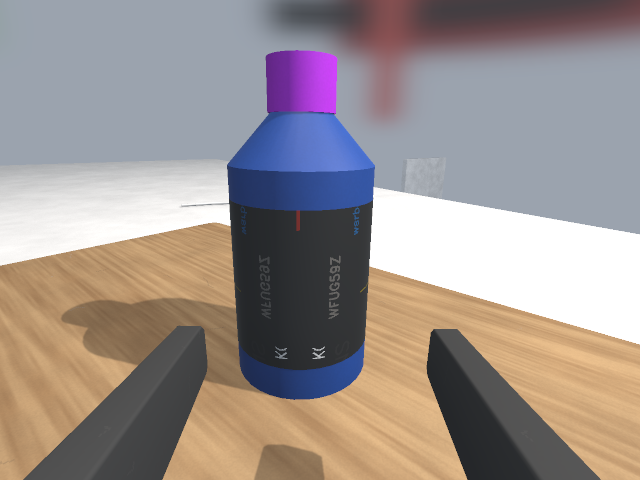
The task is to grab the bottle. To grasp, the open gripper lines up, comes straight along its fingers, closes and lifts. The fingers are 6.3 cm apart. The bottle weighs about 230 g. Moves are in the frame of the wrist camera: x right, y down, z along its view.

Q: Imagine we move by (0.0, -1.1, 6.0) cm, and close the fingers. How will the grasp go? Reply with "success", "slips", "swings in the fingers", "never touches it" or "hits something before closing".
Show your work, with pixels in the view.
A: Open fingertips: (249, 282) and (388, 284)
Their height above the table: 4.2 cm
Way in: a finger hits the bottle at (242, 283).
Answer: hits something before closing

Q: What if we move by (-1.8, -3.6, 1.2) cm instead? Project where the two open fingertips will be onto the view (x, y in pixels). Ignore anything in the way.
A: (163, 222) and (361, 224)

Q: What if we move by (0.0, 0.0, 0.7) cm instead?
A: (213, 340) and (421, 343)

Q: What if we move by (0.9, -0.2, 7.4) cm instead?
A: (272, 296) and (399, 298)

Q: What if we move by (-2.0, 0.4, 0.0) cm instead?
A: (136, 361) and (359, 364)

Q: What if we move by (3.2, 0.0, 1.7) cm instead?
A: (320, 331) and (509, 333)

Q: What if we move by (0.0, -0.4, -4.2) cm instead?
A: (122, 404) and (508, 409)

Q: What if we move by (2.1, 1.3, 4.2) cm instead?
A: (291, 347) and (447, 348)
